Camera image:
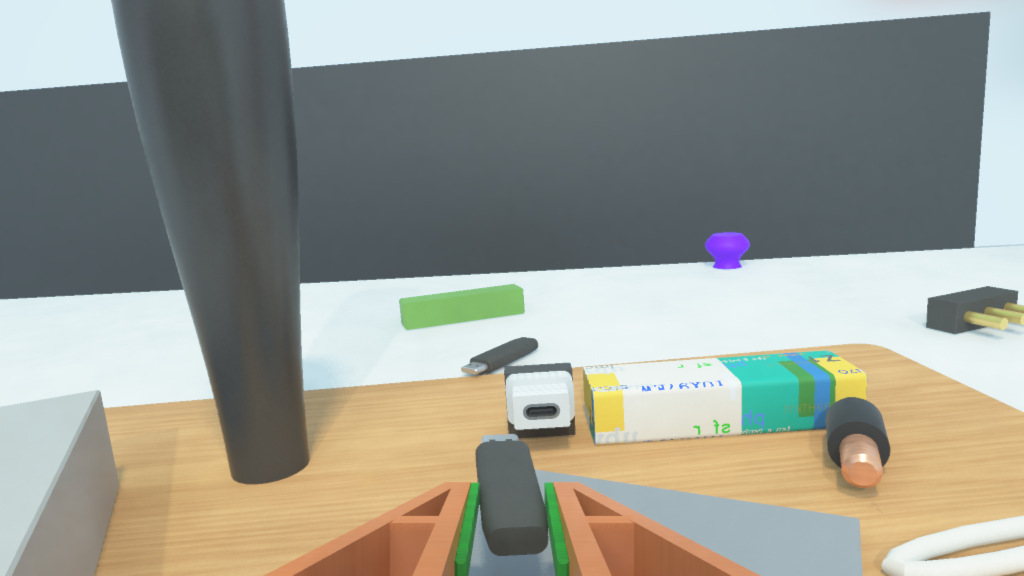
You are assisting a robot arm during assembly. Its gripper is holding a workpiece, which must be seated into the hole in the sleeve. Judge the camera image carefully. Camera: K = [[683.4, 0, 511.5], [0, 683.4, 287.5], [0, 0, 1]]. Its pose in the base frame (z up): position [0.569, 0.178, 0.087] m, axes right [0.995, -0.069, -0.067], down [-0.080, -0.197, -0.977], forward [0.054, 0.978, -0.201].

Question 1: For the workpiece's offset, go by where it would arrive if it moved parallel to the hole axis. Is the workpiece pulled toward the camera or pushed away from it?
pulled
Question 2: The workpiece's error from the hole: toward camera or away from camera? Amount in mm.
Toward camera, 9.5 mm.
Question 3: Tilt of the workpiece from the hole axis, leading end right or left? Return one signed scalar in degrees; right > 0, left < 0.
-5
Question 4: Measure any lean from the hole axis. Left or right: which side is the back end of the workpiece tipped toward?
Right
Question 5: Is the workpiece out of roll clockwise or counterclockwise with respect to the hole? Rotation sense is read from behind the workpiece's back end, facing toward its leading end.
Clockwise
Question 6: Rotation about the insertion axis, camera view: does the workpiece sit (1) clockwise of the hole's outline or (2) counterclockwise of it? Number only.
1
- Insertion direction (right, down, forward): [0.00, -0.20, 0.98]
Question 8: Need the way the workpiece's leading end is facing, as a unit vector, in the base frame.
[-0.02, 1.00, 0.00]
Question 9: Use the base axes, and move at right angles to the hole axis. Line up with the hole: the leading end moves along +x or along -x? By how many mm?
+x, 10.4 mm
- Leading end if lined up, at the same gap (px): [548, 477]
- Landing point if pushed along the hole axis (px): [502, 380]
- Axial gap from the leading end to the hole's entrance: 39.0 mm
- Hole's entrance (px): [541, 411]
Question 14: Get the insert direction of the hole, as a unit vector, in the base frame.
[0.07, 1.00, 0.00]
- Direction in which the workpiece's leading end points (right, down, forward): [-0.09, -0.19, 0.98]
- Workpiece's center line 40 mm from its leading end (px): [517, 538]
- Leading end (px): [499, 439]
